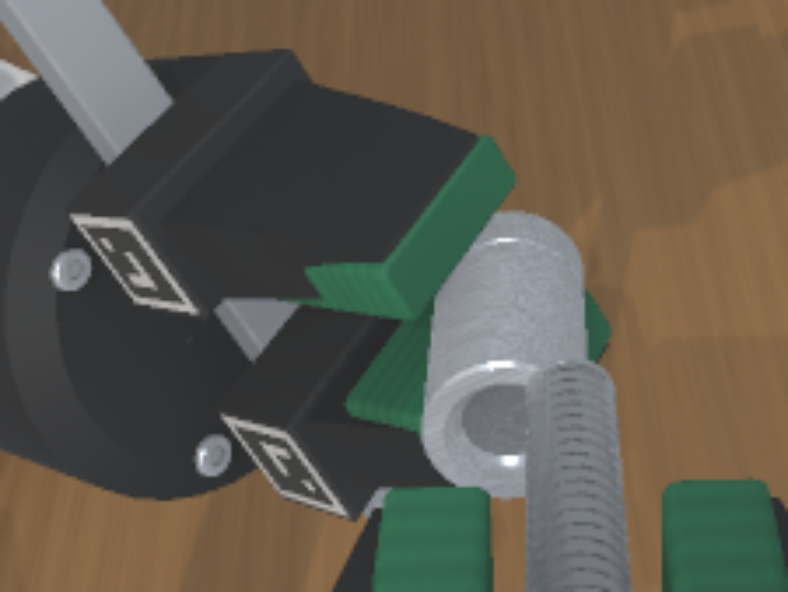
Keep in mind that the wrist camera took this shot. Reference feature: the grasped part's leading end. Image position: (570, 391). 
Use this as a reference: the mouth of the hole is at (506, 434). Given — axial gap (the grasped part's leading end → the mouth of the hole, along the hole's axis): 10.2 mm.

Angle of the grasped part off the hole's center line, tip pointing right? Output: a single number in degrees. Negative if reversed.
0.0
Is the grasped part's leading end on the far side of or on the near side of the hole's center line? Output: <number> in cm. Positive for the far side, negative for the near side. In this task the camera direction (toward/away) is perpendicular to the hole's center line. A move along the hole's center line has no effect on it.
-1.5
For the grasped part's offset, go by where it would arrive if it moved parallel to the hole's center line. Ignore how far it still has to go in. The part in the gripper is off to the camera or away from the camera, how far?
To the camera, 15 mm.
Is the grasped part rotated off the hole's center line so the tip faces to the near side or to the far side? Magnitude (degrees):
0.0°
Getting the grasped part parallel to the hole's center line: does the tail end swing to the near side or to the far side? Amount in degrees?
0.0°
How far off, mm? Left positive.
-6 mm
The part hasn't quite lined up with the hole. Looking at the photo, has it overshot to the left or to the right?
It has overshot to the right.
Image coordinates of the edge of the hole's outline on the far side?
(506, 470)
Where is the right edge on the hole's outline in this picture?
(551, 433)
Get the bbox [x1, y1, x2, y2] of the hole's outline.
[461, 397, 551, 470]
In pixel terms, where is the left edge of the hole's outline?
(461, 434)
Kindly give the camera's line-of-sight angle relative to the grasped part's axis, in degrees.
43.1°
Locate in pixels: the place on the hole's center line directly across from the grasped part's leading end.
(504, 524)
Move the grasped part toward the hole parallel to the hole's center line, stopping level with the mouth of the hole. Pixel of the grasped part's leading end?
(567, 309)
